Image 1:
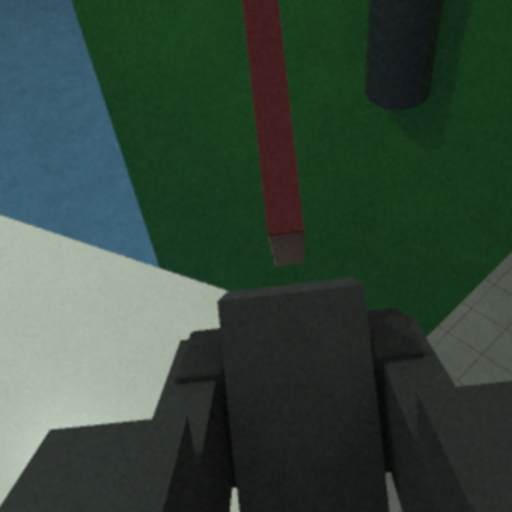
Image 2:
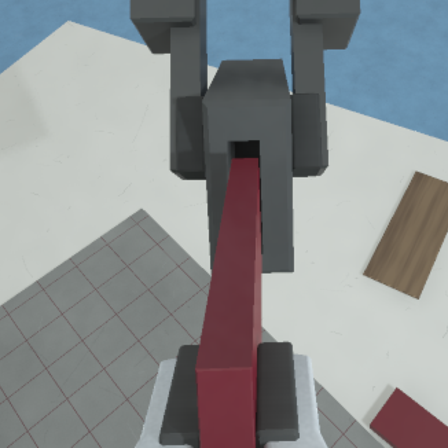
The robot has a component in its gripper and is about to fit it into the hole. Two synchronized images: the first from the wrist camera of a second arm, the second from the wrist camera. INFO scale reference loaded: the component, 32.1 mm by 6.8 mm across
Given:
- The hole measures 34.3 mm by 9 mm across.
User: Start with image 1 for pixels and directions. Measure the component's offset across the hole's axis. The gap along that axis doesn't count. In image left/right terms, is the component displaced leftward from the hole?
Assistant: Yes
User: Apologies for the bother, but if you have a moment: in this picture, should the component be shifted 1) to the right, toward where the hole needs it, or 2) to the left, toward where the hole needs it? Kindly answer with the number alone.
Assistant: 1
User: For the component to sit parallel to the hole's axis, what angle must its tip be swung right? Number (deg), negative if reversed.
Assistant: 0.0
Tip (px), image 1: (288, 250)
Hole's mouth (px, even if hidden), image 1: (297, 302)
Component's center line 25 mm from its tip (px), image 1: (275, 134)
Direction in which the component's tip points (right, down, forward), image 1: [0.11, 0.99, -0.03]
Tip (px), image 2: (247, 216)
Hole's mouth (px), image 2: (245, 199)
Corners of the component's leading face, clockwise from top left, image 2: (232, 158), (258, 157), (261, 271), (236, 271)
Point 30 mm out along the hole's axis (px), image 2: (241, 244)
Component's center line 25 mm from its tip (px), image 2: (244, 258)
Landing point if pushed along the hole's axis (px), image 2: (248, 200)
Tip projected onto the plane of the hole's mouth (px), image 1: (294, 303)
